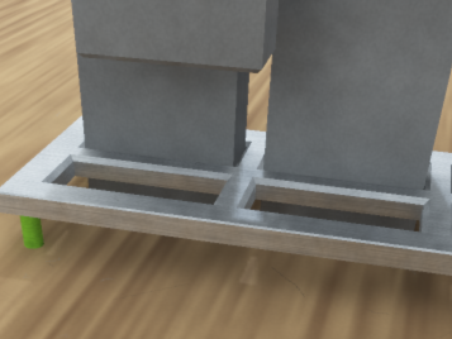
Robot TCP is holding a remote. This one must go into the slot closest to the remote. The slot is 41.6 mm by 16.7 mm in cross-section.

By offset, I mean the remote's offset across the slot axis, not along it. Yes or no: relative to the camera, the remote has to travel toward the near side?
No
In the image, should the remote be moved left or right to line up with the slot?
Left
